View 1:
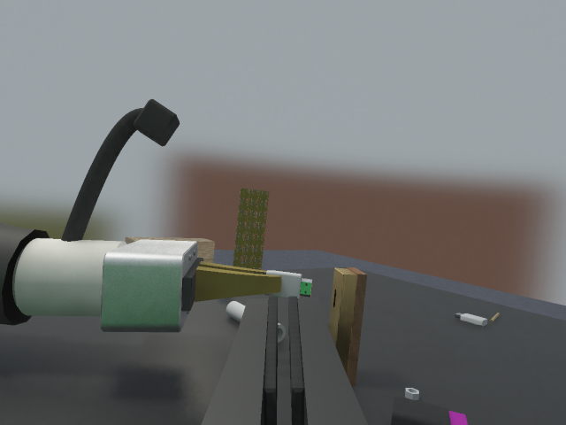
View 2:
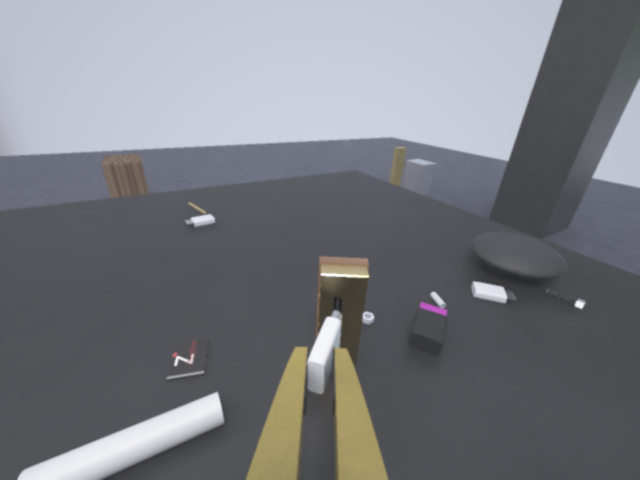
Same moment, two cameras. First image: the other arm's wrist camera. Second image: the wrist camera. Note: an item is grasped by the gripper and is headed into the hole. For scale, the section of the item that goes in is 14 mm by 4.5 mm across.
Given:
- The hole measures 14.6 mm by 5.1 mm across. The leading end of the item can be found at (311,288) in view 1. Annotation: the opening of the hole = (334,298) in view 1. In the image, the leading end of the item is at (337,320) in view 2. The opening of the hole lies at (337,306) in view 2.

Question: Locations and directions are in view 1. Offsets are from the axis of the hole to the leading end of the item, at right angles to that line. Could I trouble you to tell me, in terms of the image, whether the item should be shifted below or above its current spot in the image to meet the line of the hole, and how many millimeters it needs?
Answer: Below, 7 mm
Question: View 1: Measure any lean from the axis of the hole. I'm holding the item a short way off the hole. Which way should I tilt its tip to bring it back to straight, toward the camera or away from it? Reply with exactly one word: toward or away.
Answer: away
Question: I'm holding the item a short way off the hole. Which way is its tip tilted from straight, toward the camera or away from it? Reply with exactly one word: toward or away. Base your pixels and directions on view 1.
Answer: toward
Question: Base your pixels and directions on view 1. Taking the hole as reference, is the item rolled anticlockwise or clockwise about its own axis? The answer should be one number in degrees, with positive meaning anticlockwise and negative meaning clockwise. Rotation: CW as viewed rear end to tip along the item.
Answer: 1
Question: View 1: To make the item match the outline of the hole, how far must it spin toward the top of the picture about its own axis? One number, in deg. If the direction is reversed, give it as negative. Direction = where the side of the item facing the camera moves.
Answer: -1
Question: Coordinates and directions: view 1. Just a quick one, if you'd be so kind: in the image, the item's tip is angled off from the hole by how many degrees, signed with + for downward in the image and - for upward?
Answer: +3°
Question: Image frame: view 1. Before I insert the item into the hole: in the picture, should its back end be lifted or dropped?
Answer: Dropped
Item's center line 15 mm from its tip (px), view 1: (293,286)
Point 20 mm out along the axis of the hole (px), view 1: (310,296)
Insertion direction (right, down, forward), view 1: [0.99, 0.10, 0.13]
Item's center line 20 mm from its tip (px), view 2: (327,348)
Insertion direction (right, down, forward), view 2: [0.02, -0.46, 0.89]
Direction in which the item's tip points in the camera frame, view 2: [0.31, -0.43, 0.85]
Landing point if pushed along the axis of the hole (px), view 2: (336,298)
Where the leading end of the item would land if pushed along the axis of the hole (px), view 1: (335,290)
